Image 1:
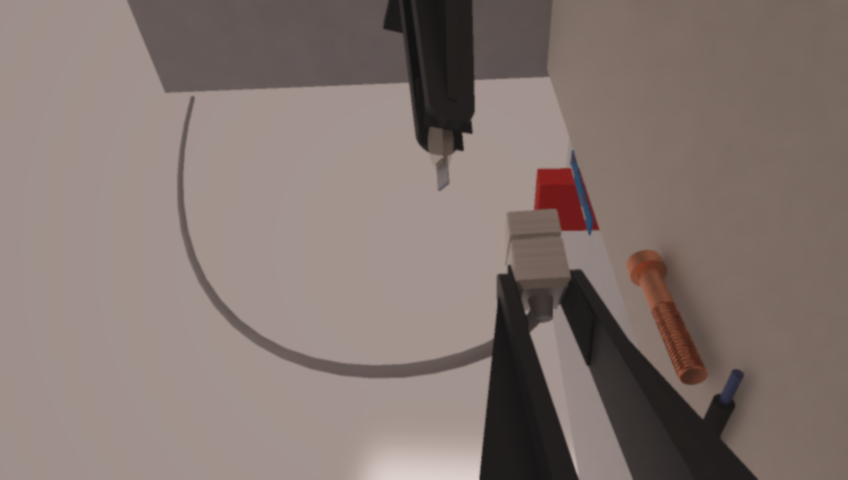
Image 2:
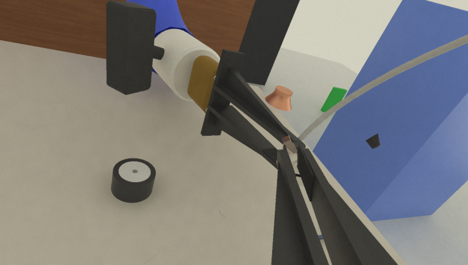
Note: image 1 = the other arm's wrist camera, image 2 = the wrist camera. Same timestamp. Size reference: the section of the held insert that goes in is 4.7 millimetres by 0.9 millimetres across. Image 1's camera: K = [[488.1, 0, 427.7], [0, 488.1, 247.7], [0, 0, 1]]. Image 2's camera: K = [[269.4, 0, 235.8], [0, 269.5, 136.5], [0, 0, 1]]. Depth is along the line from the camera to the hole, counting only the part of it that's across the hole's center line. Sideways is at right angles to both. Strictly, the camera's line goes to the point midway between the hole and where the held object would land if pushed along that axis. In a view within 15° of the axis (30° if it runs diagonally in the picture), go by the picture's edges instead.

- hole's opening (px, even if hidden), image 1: [528, 227]
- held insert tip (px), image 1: [443, 187]
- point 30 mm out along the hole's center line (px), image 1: [515, 152]
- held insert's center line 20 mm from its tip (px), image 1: [440, 133]
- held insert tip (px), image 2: [285, 137]
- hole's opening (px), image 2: [297, 175]
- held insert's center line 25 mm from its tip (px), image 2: [293, 160]
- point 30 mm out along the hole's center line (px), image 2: [309, 207]
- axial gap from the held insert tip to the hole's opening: 2.9 mm
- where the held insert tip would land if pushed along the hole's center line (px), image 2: [284, 134]
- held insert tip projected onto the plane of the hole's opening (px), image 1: [444, 195]

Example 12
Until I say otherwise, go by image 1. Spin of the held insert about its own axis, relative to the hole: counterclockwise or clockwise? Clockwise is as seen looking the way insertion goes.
counterclockwise

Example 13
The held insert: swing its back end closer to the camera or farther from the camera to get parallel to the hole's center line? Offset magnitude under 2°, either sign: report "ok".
ok

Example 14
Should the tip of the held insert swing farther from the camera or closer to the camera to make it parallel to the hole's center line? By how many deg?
0°

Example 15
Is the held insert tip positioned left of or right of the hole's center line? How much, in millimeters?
left, 22.8 mm

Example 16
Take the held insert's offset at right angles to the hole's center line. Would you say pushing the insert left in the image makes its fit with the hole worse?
Yes

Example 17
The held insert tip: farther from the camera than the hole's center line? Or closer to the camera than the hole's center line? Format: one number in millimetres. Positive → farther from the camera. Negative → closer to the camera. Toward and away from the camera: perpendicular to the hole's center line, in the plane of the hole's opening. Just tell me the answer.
-21.8

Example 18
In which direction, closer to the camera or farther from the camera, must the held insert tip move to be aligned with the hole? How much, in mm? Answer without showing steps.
farther, 21.8 mm

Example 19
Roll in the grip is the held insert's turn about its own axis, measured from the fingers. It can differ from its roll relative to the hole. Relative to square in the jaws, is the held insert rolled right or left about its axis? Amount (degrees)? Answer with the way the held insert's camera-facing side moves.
Hard to tell from this view: probably between 19° right and 47° right. I'd look again from closer, or from another side.

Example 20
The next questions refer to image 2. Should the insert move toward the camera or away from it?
away

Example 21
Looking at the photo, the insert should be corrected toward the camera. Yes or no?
No
